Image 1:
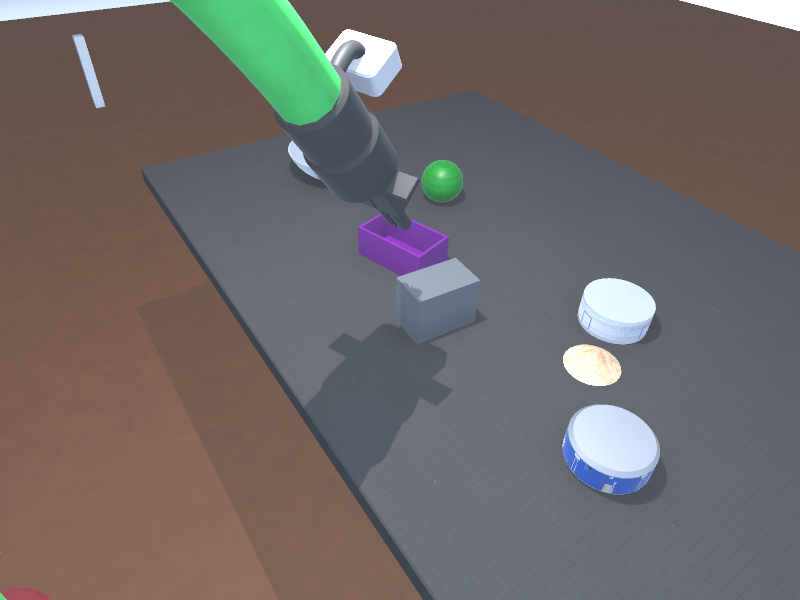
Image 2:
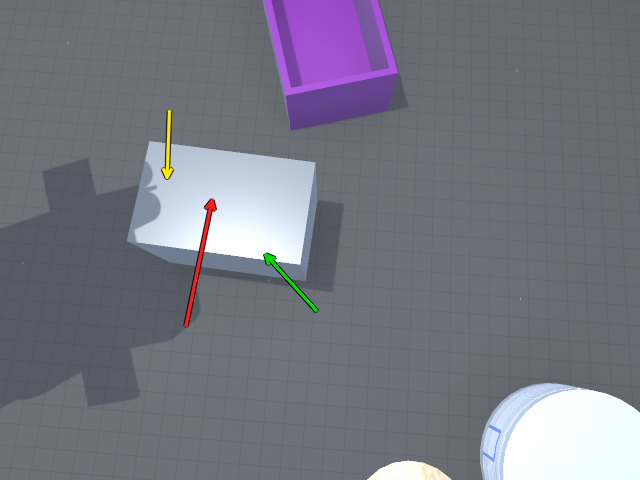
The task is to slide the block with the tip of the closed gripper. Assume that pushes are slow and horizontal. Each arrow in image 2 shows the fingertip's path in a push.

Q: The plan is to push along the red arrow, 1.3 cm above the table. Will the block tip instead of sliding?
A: No.
